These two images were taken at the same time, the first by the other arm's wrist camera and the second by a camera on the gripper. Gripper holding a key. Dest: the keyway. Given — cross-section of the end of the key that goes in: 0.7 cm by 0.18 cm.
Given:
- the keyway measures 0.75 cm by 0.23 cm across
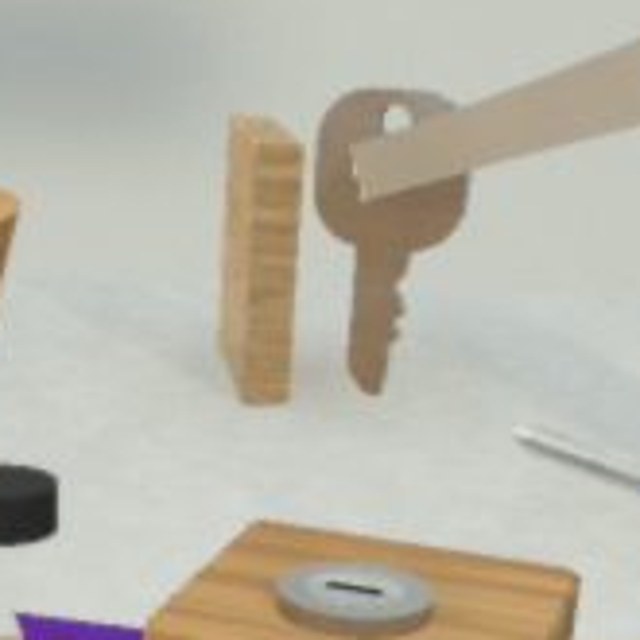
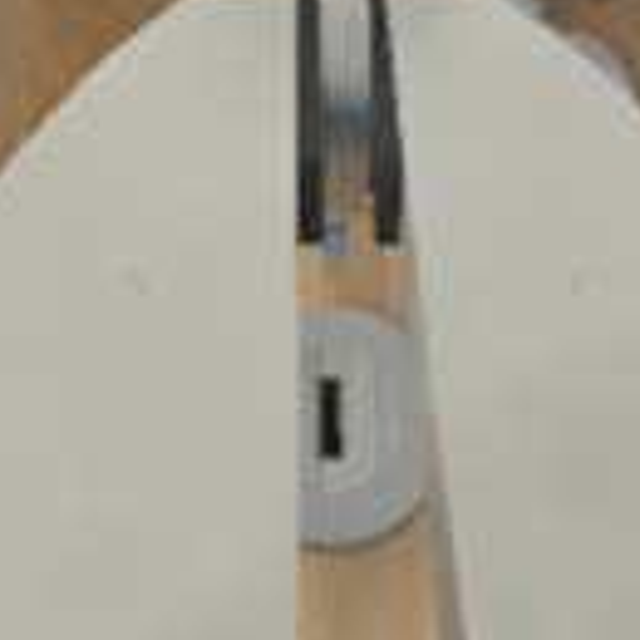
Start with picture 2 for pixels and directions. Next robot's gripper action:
It's lined up and straight, so push it straight in.
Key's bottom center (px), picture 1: (373,393)
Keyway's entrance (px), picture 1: (354,588)
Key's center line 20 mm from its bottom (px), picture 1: (387,232)
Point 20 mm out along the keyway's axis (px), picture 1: (367,442)
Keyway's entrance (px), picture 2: (329,417)
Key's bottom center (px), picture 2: (333,268)
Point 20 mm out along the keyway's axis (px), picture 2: (332,306)
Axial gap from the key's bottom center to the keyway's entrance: 26.4 mm
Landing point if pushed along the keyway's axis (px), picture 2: (329,420)
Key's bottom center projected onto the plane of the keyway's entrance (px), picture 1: (356,589)
